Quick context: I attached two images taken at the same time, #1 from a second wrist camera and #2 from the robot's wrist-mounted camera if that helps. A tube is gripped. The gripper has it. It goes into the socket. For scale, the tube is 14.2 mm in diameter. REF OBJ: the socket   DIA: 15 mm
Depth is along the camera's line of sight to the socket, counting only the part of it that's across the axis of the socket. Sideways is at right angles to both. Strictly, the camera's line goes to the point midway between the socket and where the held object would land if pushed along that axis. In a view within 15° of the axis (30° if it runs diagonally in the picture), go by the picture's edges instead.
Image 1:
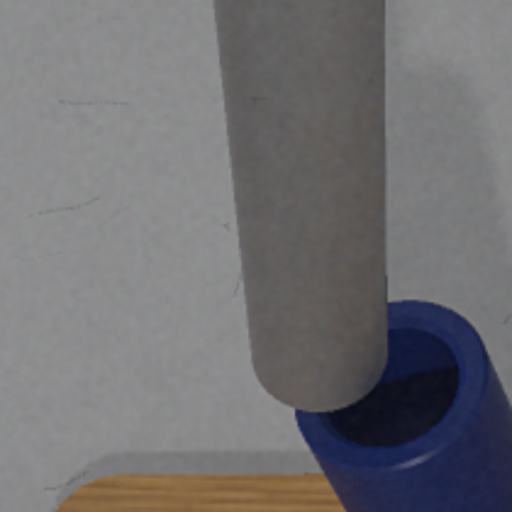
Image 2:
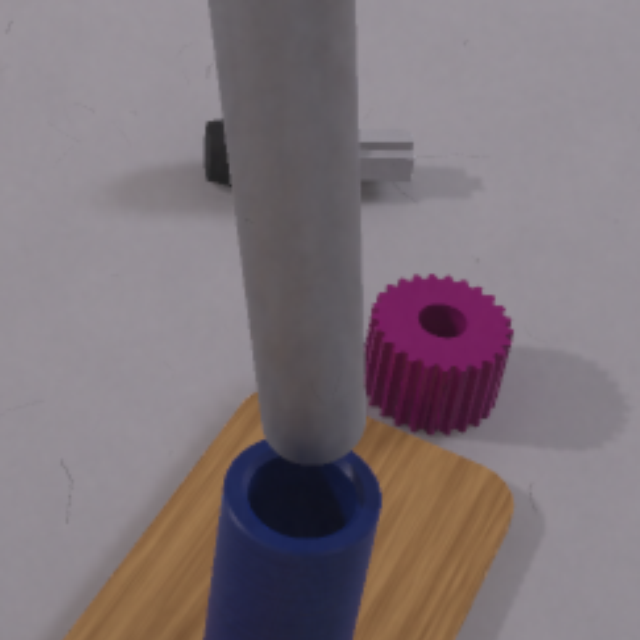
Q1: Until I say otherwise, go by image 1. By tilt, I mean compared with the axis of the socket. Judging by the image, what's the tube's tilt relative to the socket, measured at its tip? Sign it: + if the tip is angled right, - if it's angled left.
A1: -12.8°

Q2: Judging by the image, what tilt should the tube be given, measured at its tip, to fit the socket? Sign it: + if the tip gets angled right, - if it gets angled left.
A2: 12.8°

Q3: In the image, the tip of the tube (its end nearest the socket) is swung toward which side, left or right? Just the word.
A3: left

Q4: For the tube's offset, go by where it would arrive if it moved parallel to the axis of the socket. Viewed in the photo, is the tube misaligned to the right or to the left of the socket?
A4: Left

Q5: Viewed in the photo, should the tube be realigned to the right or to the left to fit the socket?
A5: Right

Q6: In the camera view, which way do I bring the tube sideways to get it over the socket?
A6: To the right

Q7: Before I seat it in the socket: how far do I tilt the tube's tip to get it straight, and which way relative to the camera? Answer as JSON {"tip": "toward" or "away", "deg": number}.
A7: {"tip": "toward", "deg": 11.0}
